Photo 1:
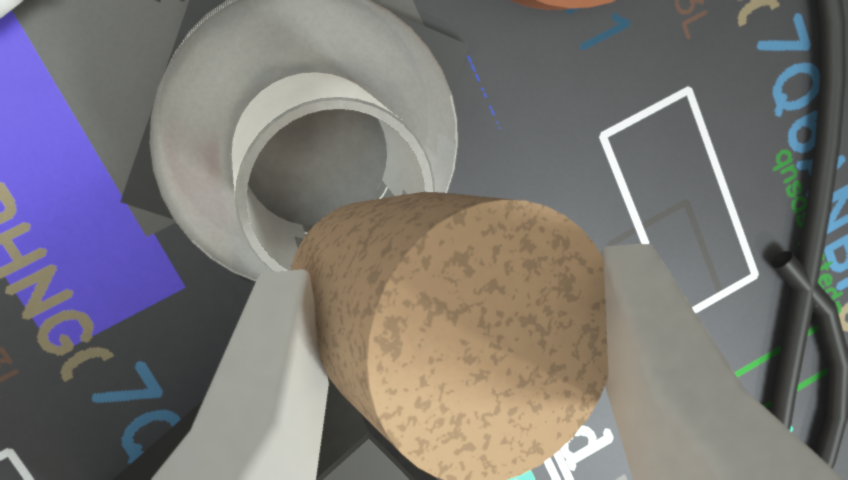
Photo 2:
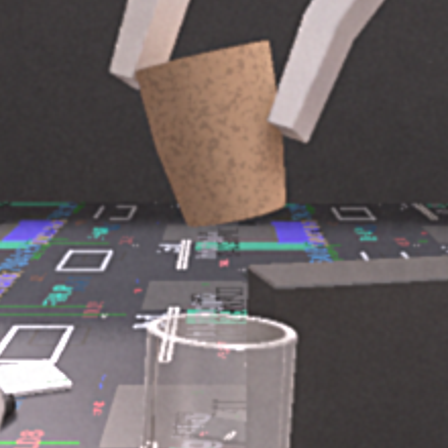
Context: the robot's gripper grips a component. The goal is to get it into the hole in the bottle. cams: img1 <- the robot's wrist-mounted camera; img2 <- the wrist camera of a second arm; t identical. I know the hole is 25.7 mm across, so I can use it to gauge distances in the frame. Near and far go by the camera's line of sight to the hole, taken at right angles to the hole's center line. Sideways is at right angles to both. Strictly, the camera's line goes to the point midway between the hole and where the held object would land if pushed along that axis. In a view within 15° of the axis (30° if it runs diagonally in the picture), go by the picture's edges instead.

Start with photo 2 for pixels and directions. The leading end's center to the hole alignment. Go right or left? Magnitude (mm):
Left, 1 mm
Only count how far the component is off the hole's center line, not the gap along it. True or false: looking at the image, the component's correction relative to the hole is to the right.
False
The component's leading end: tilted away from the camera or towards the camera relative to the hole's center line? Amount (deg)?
Away, 1°
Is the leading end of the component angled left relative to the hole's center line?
No
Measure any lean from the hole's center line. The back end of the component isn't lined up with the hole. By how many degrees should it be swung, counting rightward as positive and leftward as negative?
+16°
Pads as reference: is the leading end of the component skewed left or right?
Right
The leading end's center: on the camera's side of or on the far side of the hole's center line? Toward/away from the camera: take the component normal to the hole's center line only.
Far side
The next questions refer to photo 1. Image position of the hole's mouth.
(337, 198)
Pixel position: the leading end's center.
(366, 281)
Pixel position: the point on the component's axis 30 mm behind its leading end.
(493, 340)
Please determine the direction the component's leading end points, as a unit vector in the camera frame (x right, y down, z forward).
[-0.45, -0.14, 0.88]
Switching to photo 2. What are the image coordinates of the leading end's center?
(236, 214)
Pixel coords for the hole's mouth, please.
(222, 329)
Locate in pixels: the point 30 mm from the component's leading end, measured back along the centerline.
(203, 63)
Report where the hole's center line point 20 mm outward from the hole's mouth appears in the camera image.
(228, 227)
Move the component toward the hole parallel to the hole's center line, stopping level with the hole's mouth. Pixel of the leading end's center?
(229, 324)
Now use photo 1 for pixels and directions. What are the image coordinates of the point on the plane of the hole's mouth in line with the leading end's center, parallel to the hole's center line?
(342, 231)
